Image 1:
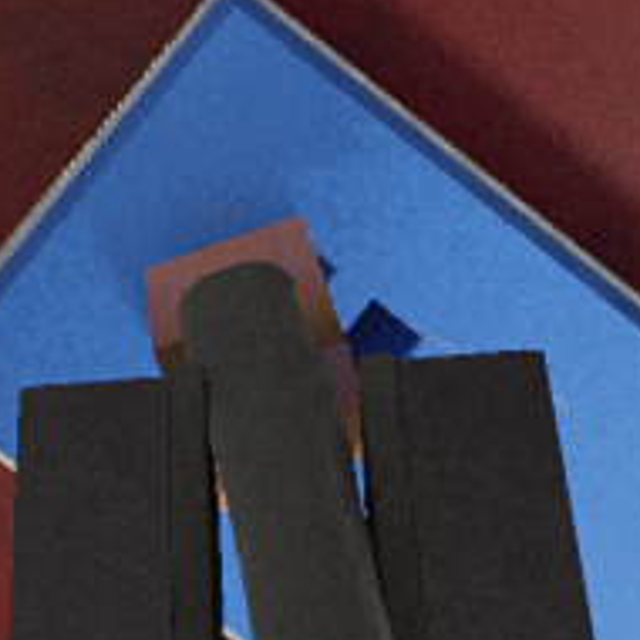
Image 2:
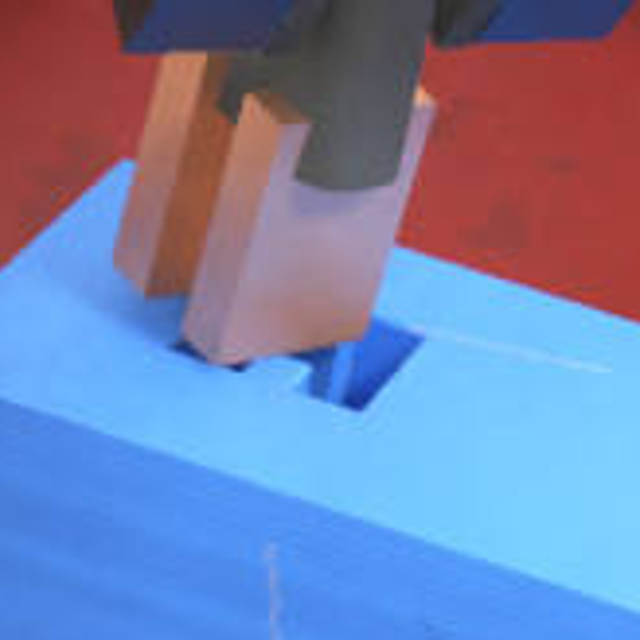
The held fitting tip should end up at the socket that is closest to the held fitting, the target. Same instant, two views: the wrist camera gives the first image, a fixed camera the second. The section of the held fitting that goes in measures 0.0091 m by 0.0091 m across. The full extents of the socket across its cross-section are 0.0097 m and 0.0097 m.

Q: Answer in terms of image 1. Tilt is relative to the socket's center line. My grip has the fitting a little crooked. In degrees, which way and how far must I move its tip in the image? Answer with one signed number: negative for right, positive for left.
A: -3°
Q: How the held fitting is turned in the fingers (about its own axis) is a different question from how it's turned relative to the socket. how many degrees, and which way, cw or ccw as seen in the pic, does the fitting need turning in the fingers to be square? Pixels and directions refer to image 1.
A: 15° cw
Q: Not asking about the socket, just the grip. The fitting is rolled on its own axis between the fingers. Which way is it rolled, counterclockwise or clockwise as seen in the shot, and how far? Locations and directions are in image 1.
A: Counterclockwise, 15°
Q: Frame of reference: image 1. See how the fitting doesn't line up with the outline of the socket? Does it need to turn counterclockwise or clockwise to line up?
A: counterclockwise
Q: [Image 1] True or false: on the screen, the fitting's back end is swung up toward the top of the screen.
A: False
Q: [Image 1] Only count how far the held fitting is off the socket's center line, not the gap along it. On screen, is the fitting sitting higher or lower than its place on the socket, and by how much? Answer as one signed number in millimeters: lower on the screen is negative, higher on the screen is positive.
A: +2.3 mm
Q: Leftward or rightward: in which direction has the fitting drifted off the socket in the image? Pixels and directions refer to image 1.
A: Leftward
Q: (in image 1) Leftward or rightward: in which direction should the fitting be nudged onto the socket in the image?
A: Rightward
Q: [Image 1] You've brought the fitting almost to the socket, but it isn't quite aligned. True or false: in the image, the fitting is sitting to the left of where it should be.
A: True
